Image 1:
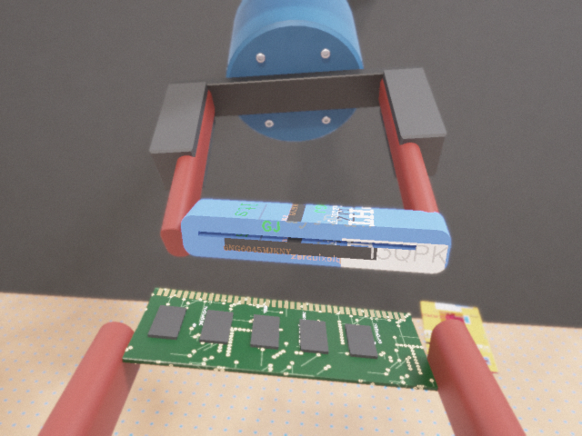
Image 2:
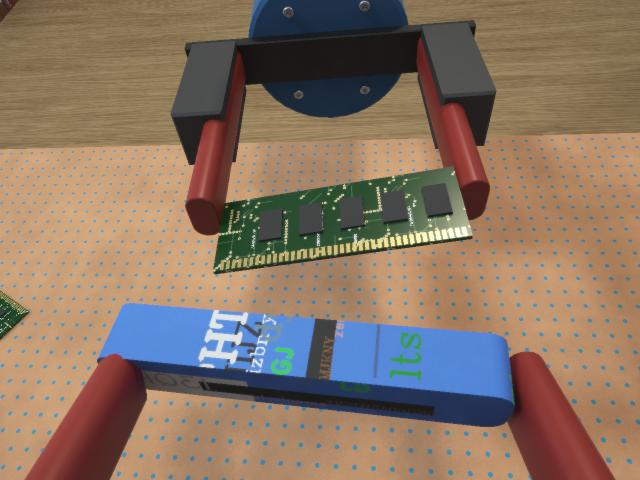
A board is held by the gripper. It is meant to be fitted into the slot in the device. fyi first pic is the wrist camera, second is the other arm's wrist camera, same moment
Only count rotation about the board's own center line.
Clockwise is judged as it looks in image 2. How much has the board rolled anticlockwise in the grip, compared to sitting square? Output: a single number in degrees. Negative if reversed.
8

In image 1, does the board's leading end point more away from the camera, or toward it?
away

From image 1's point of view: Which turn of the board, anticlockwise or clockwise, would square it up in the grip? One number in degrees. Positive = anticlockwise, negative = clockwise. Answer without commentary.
8

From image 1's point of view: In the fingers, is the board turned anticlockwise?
no

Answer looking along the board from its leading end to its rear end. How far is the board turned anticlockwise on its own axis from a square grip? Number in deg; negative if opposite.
8
